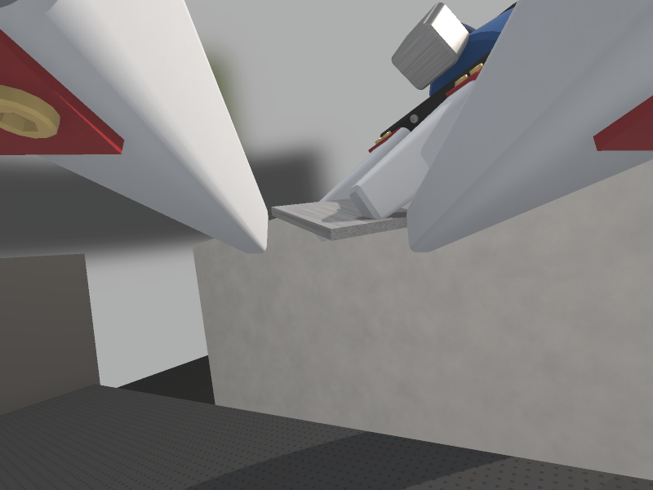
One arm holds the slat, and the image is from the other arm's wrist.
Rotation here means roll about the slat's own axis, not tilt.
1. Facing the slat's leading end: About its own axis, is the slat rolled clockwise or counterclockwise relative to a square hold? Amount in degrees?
Clockwise, 22°
